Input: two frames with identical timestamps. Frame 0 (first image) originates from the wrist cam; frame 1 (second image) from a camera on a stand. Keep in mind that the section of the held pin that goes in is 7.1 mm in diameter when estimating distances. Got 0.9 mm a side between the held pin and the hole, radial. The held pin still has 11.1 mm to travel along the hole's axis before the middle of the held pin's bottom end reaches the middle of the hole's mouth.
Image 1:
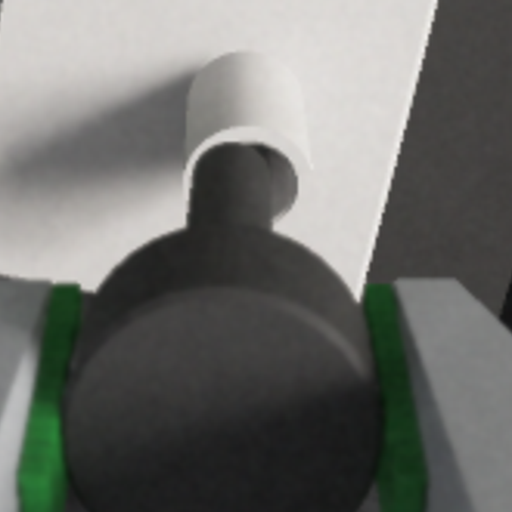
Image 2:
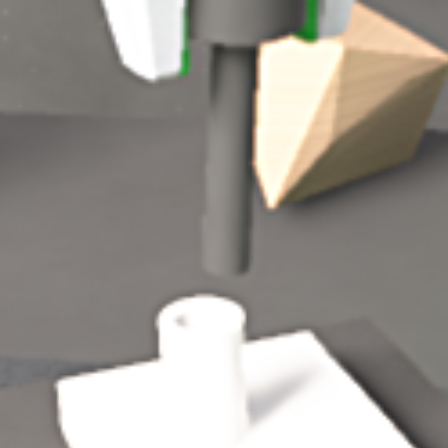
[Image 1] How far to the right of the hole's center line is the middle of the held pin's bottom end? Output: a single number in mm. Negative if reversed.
-1.6
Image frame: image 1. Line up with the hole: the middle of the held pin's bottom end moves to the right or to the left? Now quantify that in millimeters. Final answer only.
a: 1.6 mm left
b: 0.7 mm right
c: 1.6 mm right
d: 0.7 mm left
c
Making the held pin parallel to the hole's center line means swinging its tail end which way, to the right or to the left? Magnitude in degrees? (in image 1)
Right, 0.7 degrees
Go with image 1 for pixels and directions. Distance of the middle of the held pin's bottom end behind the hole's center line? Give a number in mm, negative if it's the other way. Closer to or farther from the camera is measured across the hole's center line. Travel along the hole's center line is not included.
-5.8
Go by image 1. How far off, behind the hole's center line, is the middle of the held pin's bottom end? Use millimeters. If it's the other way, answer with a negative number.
-5.8
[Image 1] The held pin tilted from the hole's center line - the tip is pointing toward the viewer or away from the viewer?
Away
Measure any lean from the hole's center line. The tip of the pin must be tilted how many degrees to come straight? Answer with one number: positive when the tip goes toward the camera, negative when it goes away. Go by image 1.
+7.3°
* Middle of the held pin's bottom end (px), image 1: (230, 179)
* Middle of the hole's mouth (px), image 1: (247, 186)
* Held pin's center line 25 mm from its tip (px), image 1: (227, 276)
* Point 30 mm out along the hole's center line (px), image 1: (253, 340)
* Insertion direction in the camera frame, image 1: [-0.01, -0.34, 0.94]
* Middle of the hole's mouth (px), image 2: (201, 317)
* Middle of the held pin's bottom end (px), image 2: (226, 264)
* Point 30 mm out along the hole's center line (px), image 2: (191, 140)
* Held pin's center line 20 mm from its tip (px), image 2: (231, 148)
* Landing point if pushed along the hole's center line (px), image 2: (229, 329)
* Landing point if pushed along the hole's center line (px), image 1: (230, 132)
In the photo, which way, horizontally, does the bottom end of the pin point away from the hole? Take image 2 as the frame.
Left
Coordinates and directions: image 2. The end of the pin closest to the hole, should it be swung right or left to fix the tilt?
It should be swung right.
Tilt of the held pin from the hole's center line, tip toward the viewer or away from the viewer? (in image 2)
Away
